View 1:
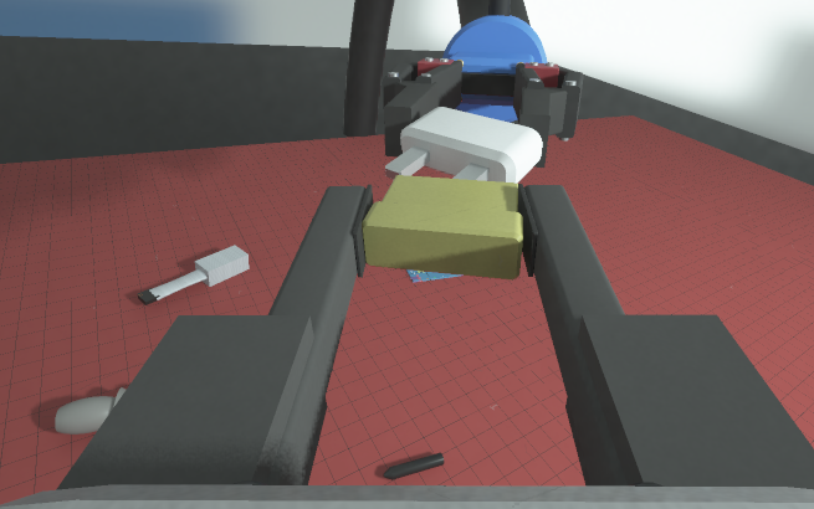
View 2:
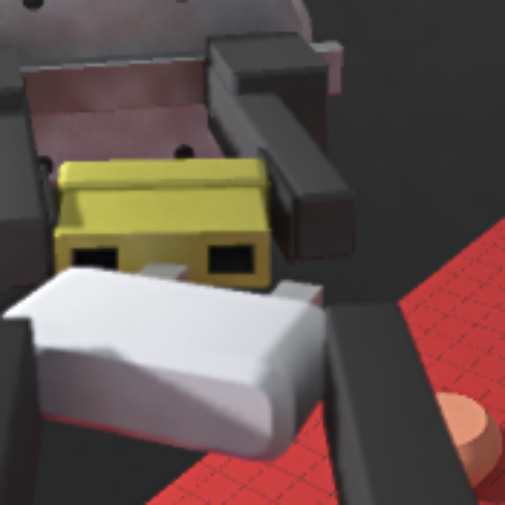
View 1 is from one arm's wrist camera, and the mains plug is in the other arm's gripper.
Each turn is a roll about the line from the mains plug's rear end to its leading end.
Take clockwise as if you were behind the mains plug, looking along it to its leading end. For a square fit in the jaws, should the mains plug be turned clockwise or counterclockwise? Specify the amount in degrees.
counterclockwise, 1 degree
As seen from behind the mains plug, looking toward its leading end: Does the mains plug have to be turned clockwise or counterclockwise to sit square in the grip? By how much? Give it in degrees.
counterclockwise, 1 degree
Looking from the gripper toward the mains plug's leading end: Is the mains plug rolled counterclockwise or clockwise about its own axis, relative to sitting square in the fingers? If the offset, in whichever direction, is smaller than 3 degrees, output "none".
none
